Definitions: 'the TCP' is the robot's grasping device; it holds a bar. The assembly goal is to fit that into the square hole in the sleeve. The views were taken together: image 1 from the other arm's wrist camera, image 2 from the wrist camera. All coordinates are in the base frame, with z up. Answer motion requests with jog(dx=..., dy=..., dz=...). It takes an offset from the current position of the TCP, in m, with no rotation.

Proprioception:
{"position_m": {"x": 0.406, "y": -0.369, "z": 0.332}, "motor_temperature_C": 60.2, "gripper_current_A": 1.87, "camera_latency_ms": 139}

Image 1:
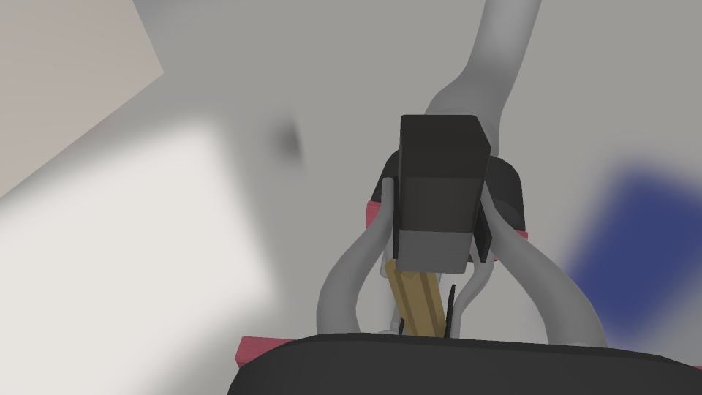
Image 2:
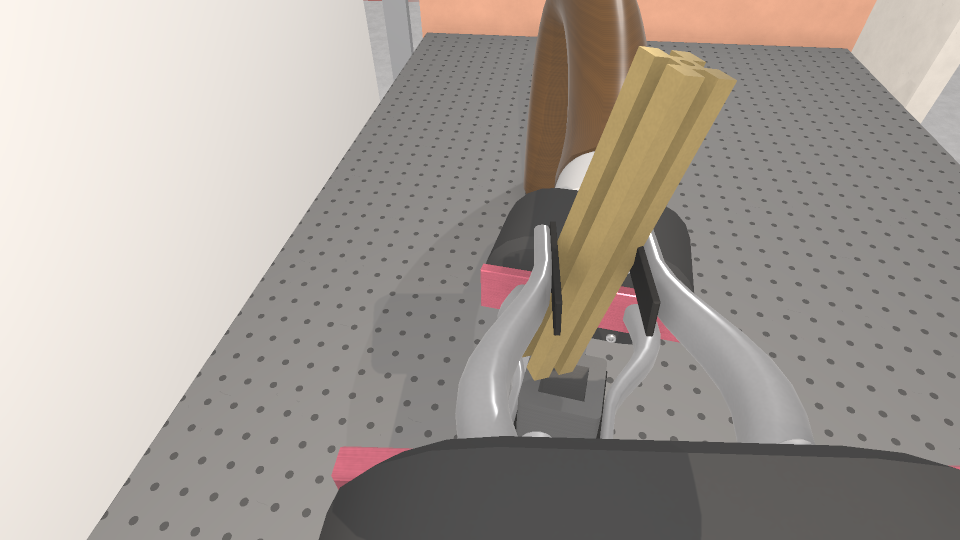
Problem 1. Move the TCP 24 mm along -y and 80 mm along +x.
jog(dx=0.080, dy=-0.024, dz=0.000)
